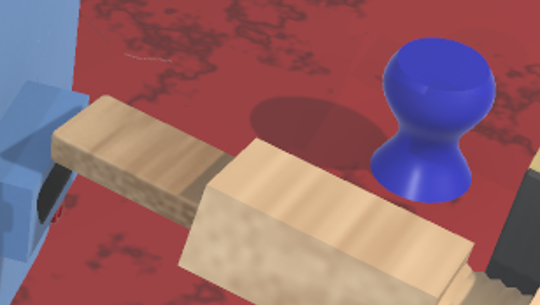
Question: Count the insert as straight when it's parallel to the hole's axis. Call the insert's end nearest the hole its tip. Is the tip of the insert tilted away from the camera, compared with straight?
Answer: Yes

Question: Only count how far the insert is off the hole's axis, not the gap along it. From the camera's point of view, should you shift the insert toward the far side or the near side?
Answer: The far side

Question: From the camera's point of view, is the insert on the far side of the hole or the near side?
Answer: The near side

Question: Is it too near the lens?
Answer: Yes

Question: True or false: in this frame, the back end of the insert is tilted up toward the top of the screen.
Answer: False

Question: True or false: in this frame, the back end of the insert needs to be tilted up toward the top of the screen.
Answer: True

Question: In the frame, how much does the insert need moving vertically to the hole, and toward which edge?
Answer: 7.1 mm, toward the bottom edge

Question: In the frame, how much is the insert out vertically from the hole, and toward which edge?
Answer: 7.1 mm, toward the top edge
